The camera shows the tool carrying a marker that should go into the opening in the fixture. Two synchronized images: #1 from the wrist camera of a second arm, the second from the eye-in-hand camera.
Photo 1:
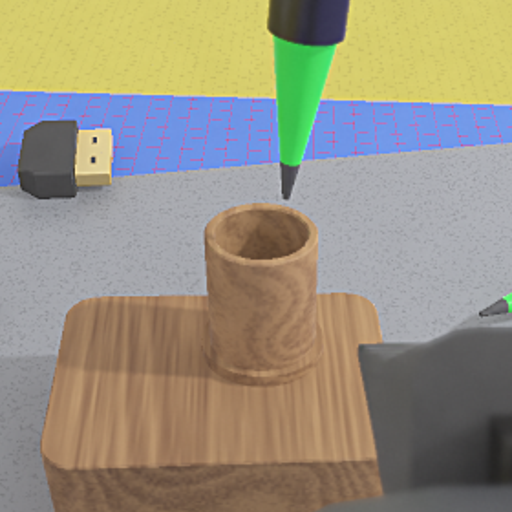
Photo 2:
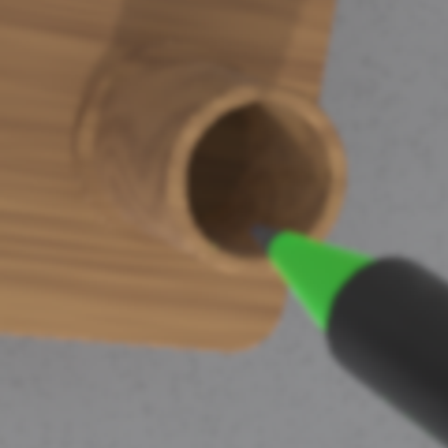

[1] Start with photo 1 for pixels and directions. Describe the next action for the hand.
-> Tilt the marker's tail end 6 degrees left and 2 degrees toward the camera, pivoting on its leading end. Shift the marker 5.3 mm left and 4.1 mm away from the camera. Then guide it straight in.
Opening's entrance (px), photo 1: (261, 232)
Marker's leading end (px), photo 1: (285, 198)
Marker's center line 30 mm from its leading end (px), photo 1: (302, 58)
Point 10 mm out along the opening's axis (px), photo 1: (260, 192)
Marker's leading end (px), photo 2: (257, 230)
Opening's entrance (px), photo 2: (260, 180)
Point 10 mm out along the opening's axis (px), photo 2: (291, 193)
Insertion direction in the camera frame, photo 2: [-0.51, -0.24, 0.83]
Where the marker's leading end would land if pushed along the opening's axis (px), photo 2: (224, 215)
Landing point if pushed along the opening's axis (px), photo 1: (285, 242)
